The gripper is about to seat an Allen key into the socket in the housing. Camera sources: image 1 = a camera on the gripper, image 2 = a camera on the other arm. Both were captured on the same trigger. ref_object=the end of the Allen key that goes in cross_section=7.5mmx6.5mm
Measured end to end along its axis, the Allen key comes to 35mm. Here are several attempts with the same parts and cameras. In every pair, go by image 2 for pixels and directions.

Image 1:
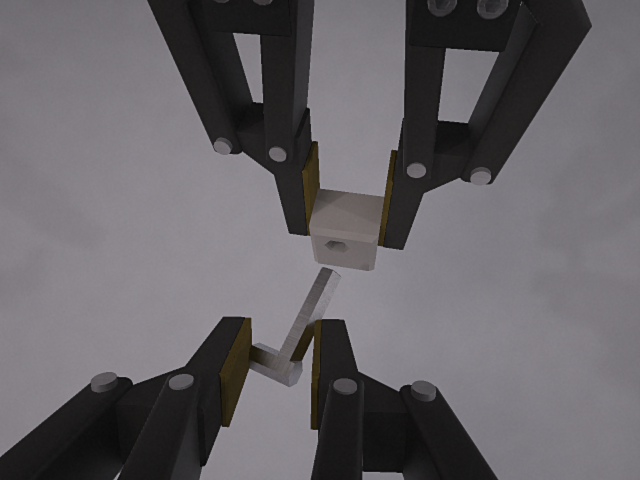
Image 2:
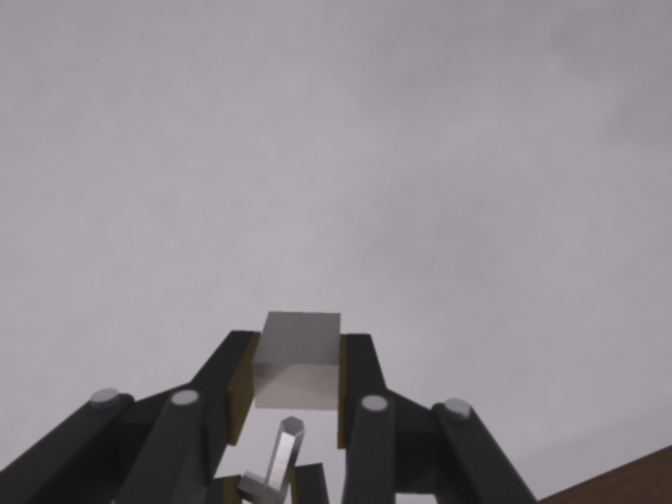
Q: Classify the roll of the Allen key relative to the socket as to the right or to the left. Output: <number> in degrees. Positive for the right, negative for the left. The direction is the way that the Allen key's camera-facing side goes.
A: -13.9
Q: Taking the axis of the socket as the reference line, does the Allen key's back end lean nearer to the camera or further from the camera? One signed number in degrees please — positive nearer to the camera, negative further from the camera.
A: -2.3
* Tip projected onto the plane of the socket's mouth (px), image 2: (292, 397)

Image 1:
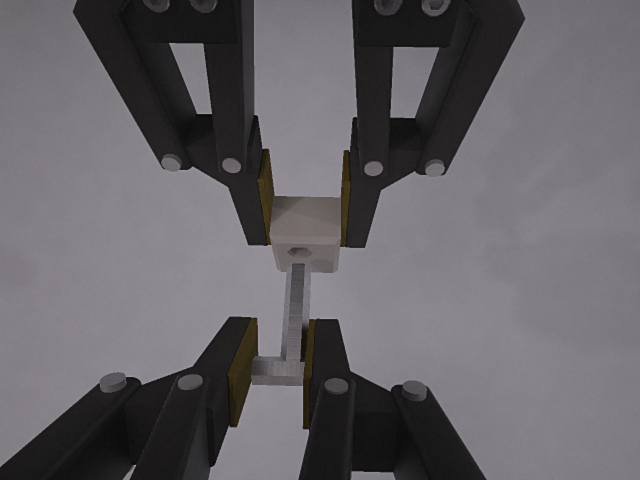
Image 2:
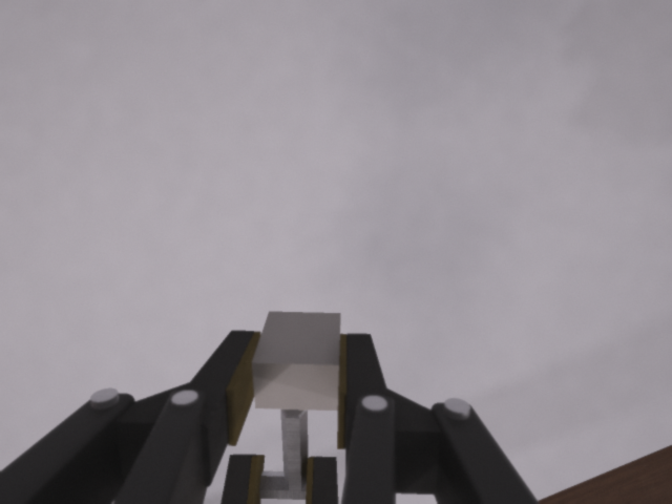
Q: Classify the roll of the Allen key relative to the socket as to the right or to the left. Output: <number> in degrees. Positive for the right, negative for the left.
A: 0.0
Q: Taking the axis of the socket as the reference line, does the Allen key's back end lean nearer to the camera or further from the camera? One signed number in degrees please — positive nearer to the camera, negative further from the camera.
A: 0.0
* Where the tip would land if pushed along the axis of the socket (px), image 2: (293, 393)

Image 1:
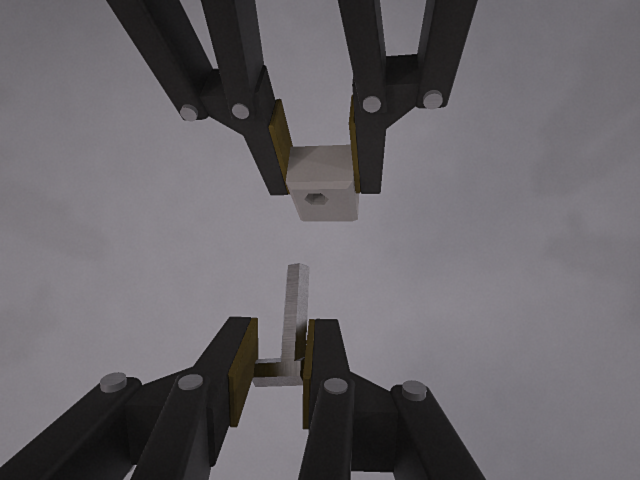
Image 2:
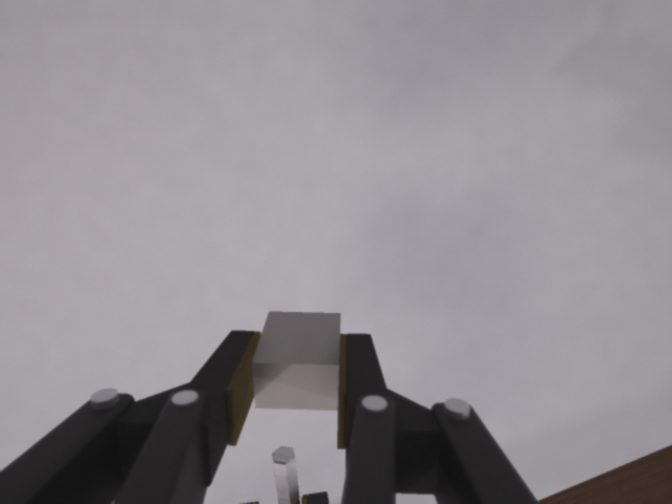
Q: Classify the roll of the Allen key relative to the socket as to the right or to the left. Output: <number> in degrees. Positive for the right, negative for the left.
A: -12.0
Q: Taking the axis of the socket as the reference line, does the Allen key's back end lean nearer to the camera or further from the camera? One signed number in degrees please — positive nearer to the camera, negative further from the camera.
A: 2.3
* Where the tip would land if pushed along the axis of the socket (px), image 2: (280, 390)

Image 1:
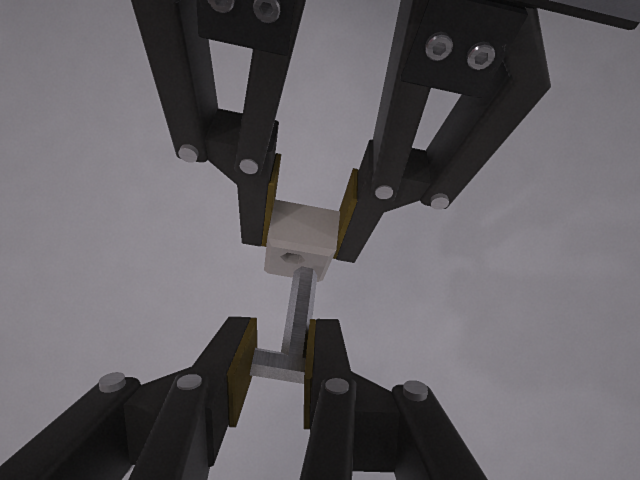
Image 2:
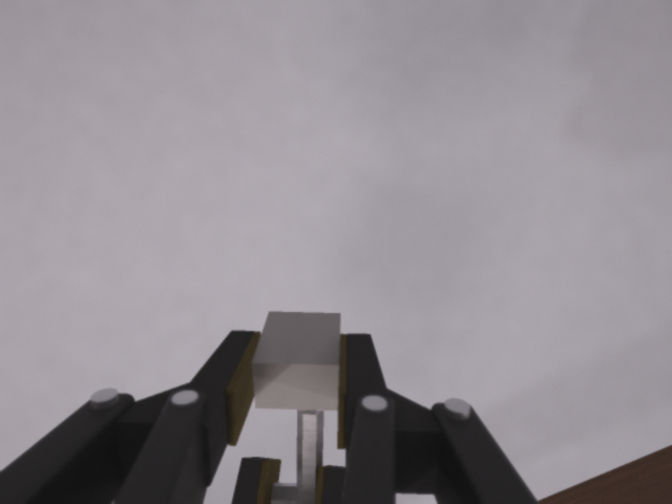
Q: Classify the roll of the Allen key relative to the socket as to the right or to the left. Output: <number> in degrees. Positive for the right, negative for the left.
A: 1.2
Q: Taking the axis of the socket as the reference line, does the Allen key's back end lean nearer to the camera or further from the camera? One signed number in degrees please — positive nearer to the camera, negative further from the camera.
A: 8.7
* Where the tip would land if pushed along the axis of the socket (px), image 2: (310, 394)

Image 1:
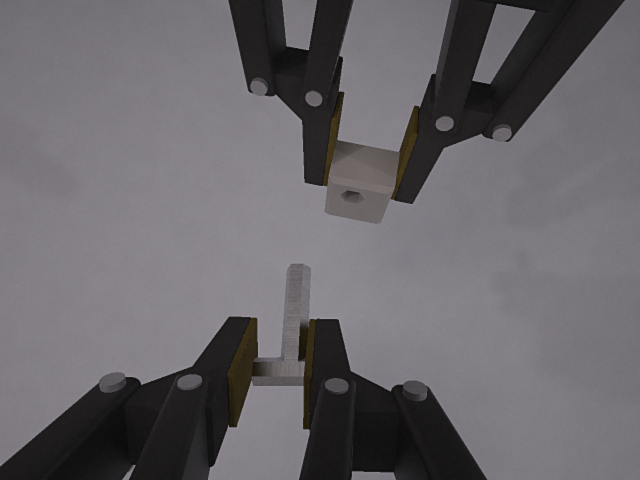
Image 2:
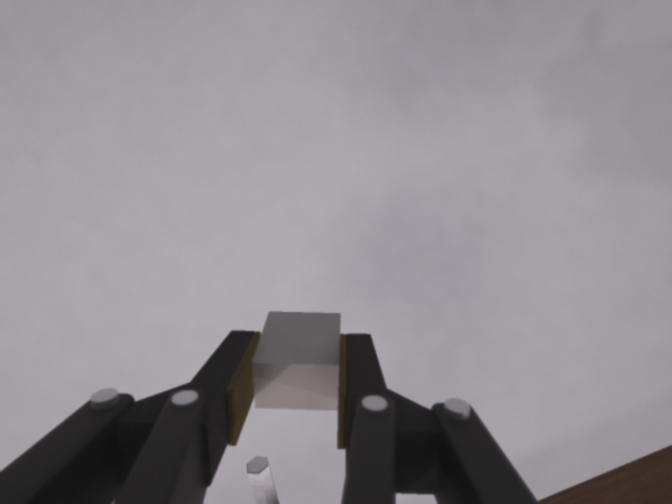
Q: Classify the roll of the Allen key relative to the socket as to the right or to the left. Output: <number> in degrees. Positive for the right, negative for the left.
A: -12.1
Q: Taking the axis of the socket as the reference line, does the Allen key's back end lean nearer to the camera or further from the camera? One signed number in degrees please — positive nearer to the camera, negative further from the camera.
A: 5.6
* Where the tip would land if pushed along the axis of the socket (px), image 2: (251, 390)
